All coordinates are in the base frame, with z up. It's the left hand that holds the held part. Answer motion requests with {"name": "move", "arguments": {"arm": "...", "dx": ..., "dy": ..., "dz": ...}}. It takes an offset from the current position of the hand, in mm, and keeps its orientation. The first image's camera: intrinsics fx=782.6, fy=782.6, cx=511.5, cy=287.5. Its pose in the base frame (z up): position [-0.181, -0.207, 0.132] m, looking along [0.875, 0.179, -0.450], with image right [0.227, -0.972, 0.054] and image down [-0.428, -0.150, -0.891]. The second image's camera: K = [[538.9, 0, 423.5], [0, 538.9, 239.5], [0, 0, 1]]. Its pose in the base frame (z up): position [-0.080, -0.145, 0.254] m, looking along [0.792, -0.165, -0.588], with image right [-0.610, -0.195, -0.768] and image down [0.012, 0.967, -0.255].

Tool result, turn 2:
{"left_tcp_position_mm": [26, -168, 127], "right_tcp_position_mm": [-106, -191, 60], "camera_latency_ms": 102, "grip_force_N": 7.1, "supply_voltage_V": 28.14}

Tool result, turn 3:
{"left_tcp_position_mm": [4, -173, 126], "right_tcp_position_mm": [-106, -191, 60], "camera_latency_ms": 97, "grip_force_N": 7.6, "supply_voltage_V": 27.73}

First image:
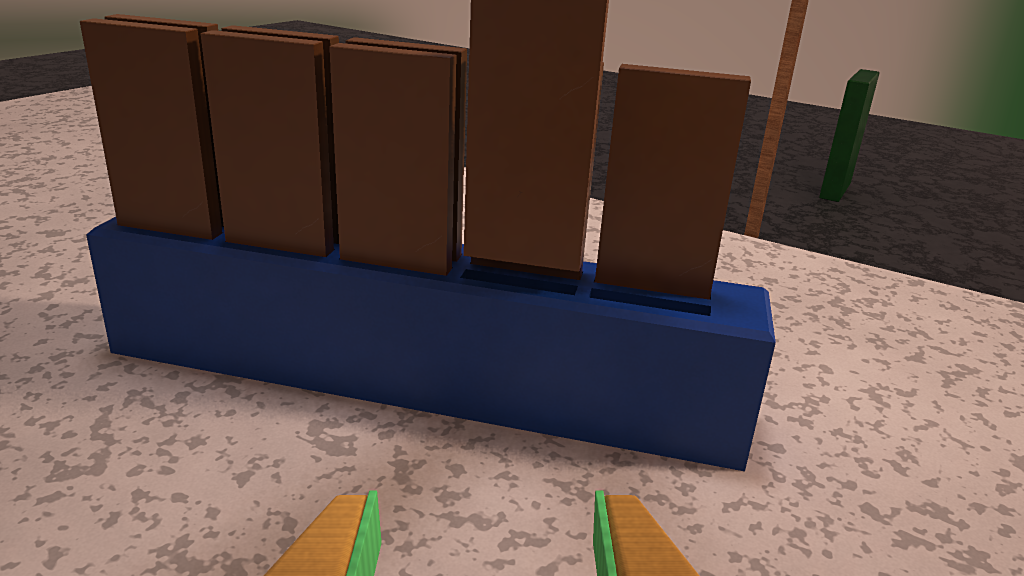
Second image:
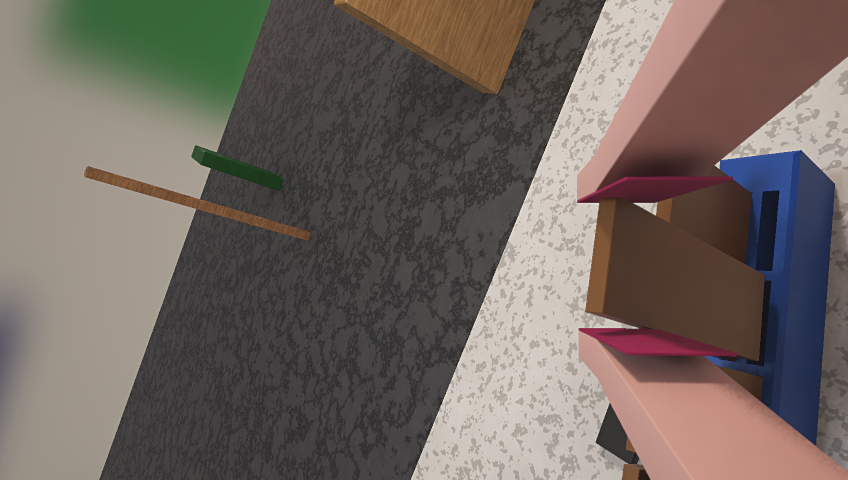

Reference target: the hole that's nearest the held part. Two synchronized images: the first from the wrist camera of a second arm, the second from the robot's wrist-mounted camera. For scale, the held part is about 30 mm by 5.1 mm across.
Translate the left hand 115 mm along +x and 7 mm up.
{"name": "move", "arguments": {"arm": "left", "dx": 115, "dy": 0, "dz": 7}}
